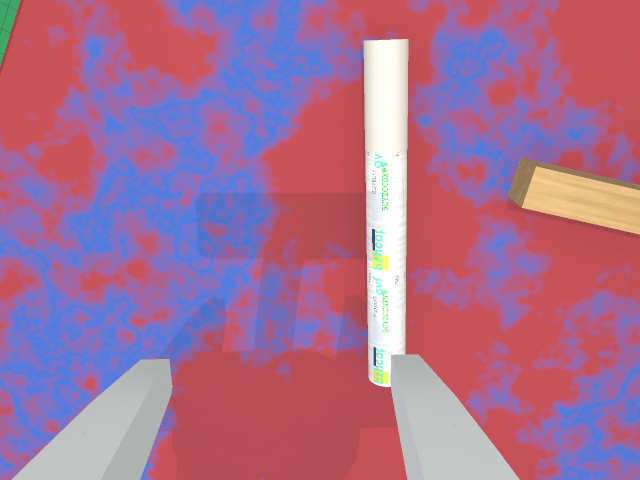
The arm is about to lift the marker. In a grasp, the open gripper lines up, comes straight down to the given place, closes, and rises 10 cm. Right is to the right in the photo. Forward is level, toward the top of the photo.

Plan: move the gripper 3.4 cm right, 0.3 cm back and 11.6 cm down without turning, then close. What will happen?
It's held firmly, and lifts cleanly.

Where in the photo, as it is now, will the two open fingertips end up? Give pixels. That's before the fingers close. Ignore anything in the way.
(322, 225) and (441, 223)

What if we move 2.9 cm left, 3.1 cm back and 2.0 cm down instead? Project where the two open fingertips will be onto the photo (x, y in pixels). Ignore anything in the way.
(88, 434) and (267, 431)

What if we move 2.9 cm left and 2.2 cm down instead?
(77, 326) and (266, 323)

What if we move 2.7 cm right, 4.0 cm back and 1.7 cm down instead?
(299, 471) and (480, 468)

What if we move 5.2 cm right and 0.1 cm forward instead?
(407, 370) and (628, 366)
